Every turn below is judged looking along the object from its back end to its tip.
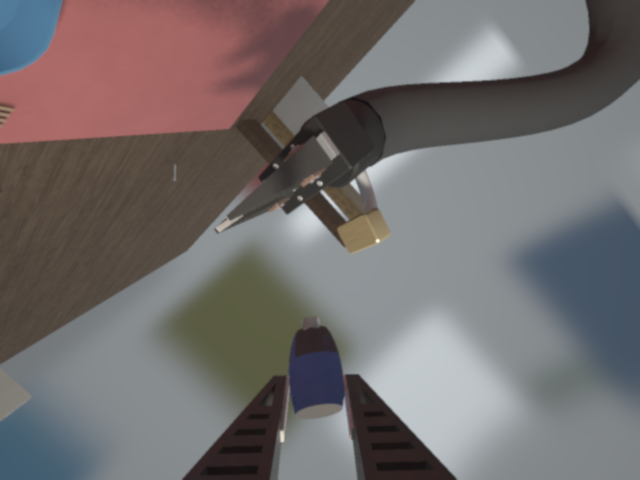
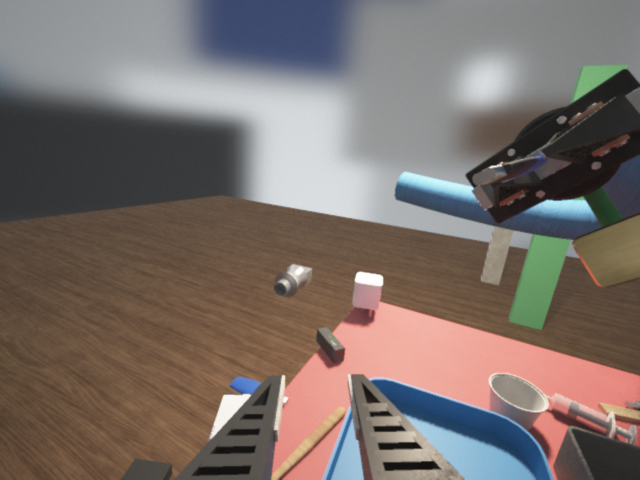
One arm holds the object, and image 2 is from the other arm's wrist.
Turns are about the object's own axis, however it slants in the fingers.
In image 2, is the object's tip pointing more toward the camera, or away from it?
toward
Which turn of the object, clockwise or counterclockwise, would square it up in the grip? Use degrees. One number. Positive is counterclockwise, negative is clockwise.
-7
